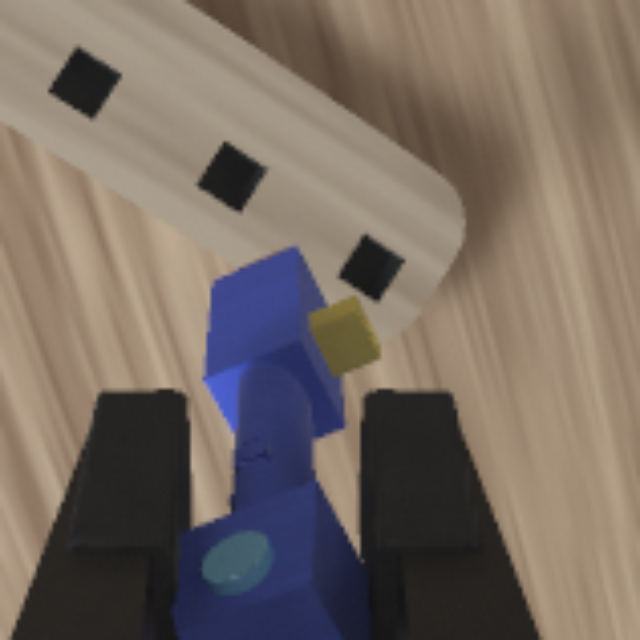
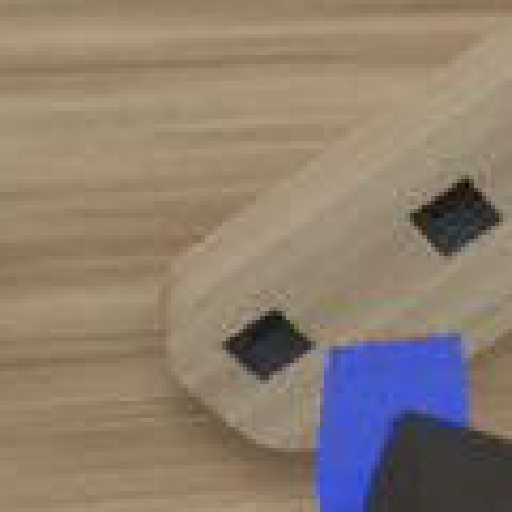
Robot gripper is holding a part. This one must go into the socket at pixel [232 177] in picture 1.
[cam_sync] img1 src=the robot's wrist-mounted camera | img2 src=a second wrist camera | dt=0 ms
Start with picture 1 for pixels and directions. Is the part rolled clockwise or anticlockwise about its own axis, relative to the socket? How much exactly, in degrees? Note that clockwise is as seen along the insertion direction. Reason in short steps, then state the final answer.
Across its leading end, its midline runs from x=248, y=292 to x=302, y=269
Matched to the socket, that would run from x=258, y=302 to x=292, y=259
So it's rolled about 29° clockwise
Final answer: 29° clockwise

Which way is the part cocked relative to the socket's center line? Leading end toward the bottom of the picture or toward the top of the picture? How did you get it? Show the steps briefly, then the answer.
Leading end at x=275, y=280
50 mm back along its center line: x=275, y=512
If it were straight, that would be at x=399, y=359
The difference has a component of 156.0 px toward the bottom of the picture
At about 10.57 px/mm, that's 156.0 / 10.57 = 14.8 mm
Its rear end leans asin(14.8 / 50) = 17° that way, so its leading end points toward the top of the picture
Final answer: up

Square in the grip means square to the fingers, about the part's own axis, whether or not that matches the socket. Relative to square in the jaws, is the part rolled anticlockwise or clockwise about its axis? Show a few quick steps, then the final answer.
Across its leading end, its midline runs from x=248, y=292 to x=302, y=269
Square in the fingers, that would run from x=245, y=280 to x=304, y=280
So it's rolled about 25° anticlockwise
Final answer: anticlockwise

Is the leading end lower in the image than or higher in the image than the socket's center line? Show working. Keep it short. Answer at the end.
Leading end at x=275, y=280, socket at x=232, y=177
Gap along the axis ≈ 25.0 mm
Pushed straight in, it lands at x=235, y=256
Its miss has a component of 78.8 px toward the bottom of the picture
Scale that way ≈ 7.08 px/mm
Offset = 78.8 / 7.08 = 11.1 mm
Final answer: lower
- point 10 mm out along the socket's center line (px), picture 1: x=246, y=182
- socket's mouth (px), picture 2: x=456, y=218
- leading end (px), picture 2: x=402, y=367
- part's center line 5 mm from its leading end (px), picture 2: x=401, y=391
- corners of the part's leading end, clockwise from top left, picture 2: x=357, y=335, x=437, y=326, x=446, y=399, x=368, y=407
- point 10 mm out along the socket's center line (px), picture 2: x=477, y=280
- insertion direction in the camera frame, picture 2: [-0.20, -0.75, 0.64]
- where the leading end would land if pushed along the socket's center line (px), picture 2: x=354, y=200
